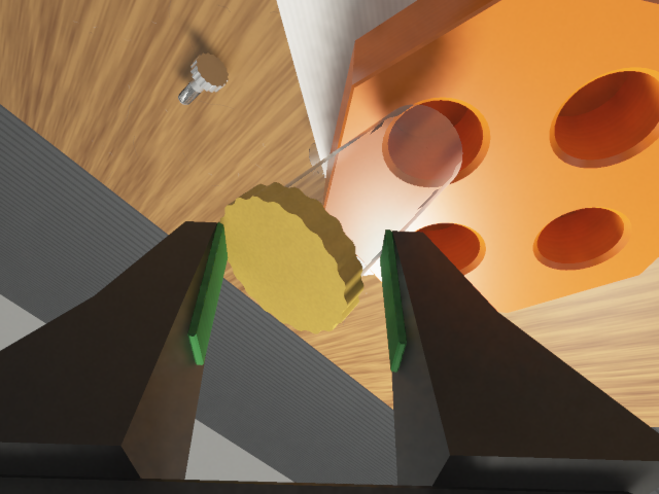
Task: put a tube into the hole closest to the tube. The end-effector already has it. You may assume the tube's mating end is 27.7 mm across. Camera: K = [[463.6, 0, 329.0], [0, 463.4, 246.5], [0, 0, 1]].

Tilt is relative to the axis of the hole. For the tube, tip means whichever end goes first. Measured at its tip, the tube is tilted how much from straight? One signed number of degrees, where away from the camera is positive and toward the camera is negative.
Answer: +15.5°
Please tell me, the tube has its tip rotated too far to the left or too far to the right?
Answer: Too far to the right.
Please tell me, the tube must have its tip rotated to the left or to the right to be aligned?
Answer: To the left.
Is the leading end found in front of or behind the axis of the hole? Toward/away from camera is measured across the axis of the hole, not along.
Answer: in front
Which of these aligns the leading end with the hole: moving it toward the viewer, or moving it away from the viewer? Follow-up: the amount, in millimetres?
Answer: 8.8 mm away
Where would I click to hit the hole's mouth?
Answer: (435, 146)
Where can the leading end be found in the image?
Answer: (420, 148)
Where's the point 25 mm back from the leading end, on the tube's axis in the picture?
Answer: (378, 183)
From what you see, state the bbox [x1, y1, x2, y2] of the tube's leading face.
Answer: [384, 108, 459, 185]
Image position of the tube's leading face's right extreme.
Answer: (459, 148)
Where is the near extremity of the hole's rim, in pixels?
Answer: (430, 104)
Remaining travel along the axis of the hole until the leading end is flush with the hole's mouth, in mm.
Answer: 12.3 mm
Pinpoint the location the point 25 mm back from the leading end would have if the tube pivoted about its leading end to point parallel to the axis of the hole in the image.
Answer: (426, 202)
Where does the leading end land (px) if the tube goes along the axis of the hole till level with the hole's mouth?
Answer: (417, 126)
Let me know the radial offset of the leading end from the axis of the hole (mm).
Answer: 10.0
